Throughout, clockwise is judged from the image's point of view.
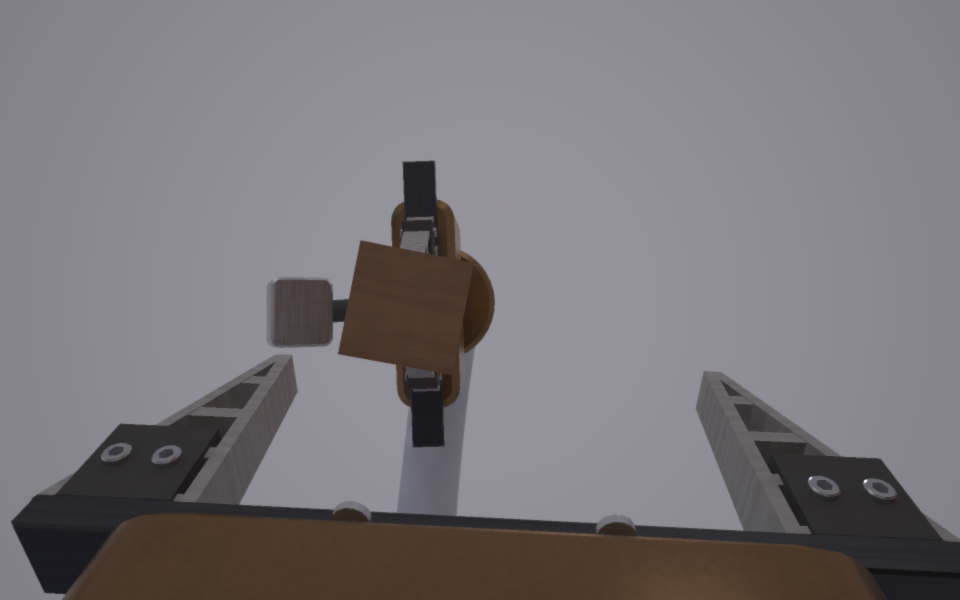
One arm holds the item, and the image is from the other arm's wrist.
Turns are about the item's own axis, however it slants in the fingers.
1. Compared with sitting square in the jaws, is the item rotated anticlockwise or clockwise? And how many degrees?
Clockwise, 13°
